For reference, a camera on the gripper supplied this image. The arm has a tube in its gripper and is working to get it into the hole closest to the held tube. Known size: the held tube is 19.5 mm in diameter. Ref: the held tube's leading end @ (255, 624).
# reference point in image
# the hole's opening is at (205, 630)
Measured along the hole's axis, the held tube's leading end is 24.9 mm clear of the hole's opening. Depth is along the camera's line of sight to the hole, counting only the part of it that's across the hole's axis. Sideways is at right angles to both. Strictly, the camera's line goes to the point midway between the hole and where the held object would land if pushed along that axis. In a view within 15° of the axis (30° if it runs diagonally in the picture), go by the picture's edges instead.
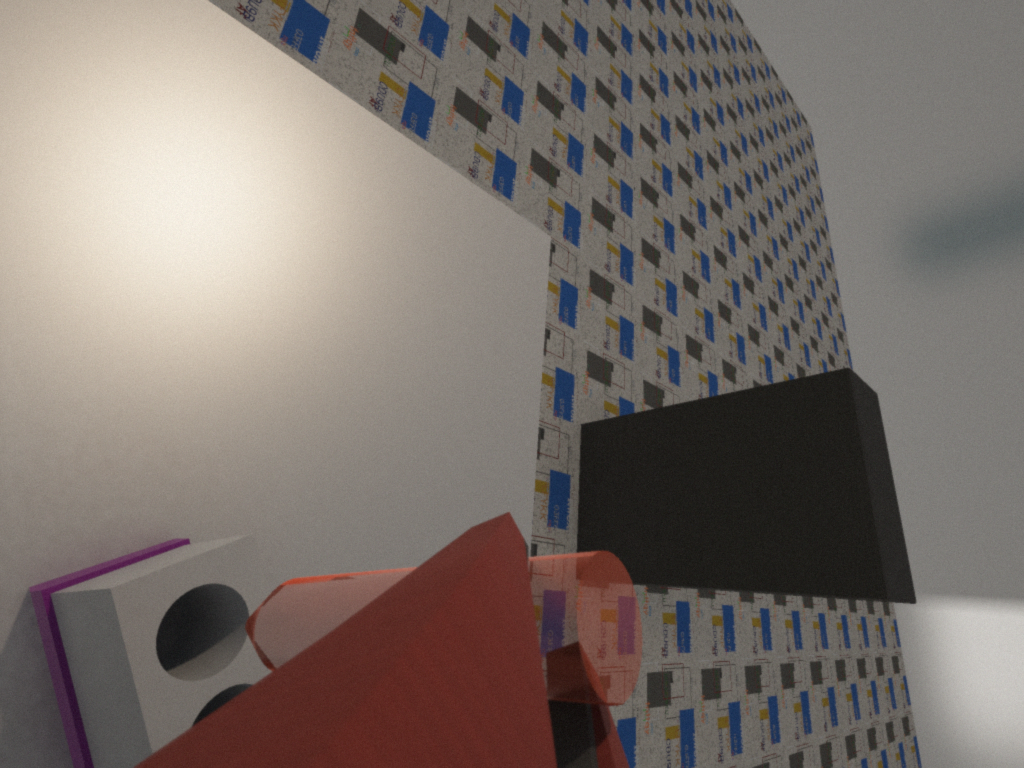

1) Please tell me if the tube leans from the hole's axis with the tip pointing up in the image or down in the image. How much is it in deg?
0°
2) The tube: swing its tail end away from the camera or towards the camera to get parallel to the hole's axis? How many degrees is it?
0°
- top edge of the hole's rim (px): (217, 583)
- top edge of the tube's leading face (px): (257, 613)
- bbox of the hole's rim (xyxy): [156, 583, 249, 681]
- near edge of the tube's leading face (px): (245, 624)
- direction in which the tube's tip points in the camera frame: [-0.80, 0.25, 0.54]
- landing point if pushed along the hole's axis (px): (205, 624)
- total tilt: 0°
